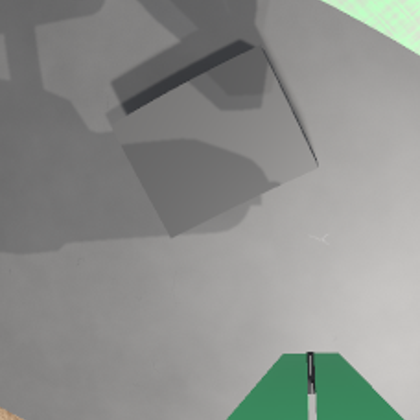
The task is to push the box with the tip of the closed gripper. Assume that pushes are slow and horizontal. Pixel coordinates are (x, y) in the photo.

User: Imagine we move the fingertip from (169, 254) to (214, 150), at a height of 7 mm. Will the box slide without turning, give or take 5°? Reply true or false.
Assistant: true
